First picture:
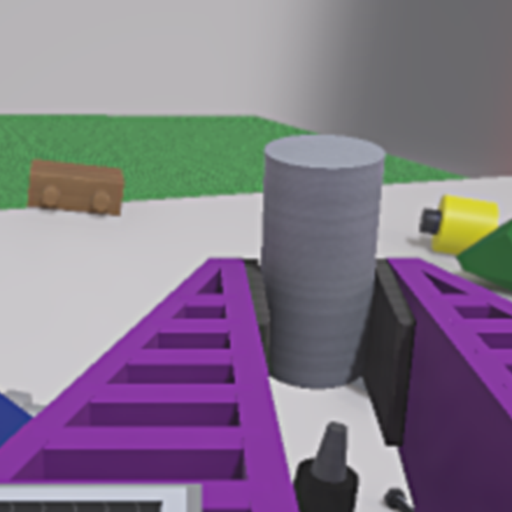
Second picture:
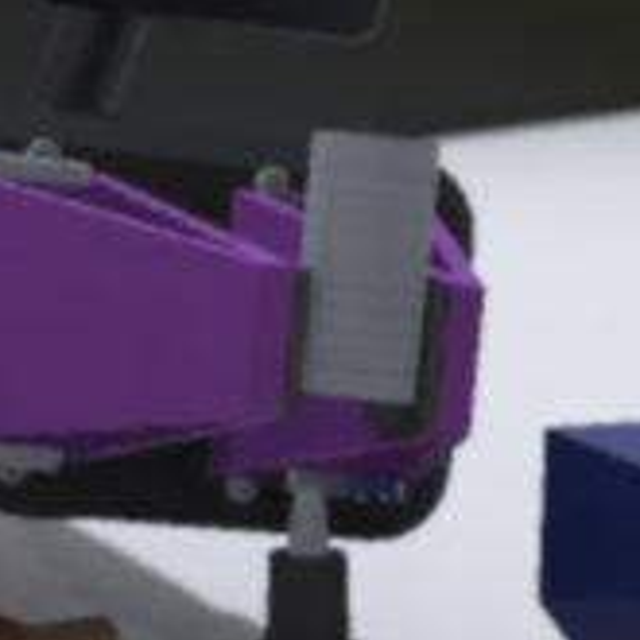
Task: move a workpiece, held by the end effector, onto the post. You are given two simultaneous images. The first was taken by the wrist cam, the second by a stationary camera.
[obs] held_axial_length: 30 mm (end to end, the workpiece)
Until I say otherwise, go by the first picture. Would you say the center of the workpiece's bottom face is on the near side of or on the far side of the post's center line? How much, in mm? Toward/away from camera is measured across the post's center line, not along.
near side, 3.5 mm

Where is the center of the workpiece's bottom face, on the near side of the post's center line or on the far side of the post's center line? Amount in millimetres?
near side, 3.5 mm

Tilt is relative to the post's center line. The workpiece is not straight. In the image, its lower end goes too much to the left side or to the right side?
right

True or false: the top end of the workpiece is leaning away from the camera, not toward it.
False

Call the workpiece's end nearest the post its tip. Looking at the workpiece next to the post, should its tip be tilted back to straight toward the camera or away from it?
Its tip should be tilted back toward the camera.
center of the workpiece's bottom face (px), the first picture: (311, 363)
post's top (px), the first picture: (337, 426)
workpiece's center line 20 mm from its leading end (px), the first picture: (319, 228)
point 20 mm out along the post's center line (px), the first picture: (364, 297)
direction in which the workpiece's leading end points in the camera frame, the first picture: [0.00, 0.92, 0.40]
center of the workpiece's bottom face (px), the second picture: (350, 396)
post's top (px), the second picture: (308, 488)
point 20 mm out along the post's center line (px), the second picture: (310, 318)
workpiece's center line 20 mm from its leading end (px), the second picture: (368, 227)
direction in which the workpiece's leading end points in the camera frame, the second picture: [-0.10, 0.99, 0.04]
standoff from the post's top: 10.3 mm
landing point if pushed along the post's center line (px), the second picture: (349, 482)
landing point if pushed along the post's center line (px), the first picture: (299, 429)
